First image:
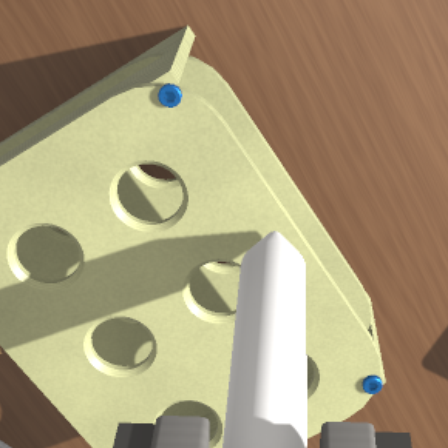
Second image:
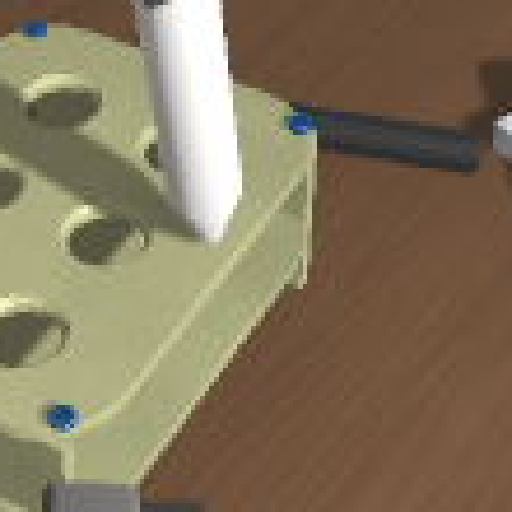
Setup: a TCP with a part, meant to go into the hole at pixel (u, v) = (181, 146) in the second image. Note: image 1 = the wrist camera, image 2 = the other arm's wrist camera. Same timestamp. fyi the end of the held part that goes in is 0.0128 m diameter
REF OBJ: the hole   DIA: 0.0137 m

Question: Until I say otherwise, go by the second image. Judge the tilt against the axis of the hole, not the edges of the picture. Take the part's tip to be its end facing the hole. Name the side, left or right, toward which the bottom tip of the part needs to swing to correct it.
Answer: left
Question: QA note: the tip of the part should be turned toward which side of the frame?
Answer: Left
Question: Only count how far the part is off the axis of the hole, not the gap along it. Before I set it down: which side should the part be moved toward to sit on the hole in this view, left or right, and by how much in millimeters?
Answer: Left, 5.3 millimeters
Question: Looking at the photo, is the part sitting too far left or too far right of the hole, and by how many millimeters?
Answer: Too far right, 5.3 mm
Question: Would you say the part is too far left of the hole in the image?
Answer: No
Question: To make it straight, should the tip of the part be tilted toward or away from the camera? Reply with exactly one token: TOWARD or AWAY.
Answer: TOWARD
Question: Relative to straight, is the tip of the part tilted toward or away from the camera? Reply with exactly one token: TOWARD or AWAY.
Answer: AWAY
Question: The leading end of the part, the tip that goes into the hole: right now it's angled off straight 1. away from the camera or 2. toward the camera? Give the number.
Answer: 1
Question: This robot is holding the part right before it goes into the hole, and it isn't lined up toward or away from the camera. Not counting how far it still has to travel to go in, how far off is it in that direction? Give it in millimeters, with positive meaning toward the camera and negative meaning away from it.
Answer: +26.5 mm
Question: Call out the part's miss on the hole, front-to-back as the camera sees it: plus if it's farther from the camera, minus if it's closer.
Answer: -26.5 mm
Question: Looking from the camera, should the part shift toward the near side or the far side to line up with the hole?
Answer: Far side
